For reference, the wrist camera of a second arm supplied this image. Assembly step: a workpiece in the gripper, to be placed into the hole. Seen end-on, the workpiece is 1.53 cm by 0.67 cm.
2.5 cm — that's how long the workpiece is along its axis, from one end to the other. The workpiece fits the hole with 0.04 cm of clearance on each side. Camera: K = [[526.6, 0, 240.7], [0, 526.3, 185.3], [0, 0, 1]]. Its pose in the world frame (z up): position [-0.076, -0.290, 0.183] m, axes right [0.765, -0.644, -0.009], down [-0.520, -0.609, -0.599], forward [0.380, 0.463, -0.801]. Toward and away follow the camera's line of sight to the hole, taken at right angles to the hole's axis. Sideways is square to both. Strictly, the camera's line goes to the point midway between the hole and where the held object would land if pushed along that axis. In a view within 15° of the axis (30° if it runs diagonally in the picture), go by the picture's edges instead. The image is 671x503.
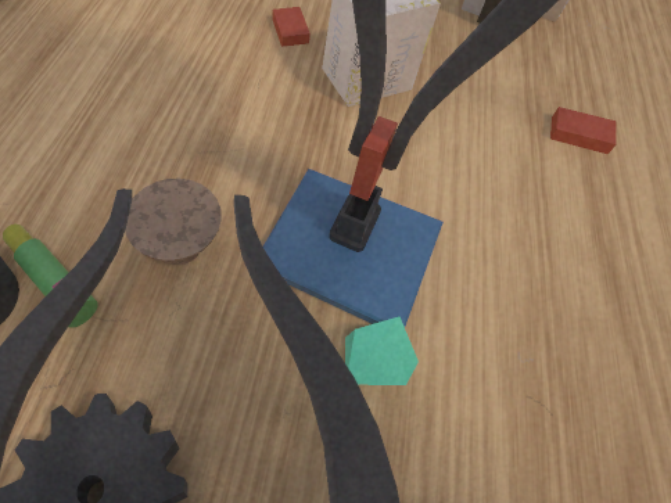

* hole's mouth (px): (361, 201)
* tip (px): (365, 182)
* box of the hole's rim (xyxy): [344, 182, 378, 221]
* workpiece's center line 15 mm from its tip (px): (374, 154)
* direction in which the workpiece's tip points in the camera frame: [-0.01, 0.63, 0.78]
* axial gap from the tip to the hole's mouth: 11 mm
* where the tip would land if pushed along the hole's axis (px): (360, 200)
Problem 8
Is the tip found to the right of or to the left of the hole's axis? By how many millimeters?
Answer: 0 mm
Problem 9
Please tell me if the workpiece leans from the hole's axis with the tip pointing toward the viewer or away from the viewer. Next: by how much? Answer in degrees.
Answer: 2° toward
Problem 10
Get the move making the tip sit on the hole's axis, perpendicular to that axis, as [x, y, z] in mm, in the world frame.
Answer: [0.2, -0.5, 0.0]
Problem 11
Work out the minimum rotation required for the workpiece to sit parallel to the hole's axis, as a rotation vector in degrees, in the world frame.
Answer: [1, -2, 0]
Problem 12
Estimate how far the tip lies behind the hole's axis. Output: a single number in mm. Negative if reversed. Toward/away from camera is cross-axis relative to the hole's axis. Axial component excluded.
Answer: 0
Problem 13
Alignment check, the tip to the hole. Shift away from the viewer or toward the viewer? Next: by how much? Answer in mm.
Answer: 0 mm
